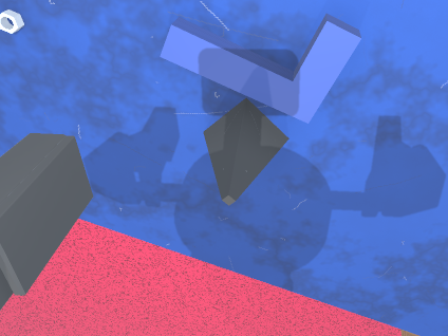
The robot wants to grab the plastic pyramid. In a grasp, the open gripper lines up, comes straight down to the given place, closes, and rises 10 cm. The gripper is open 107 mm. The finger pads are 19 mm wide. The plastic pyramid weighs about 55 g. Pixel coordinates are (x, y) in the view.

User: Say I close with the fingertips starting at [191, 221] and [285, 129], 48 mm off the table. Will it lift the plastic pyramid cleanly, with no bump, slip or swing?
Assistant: Yes.
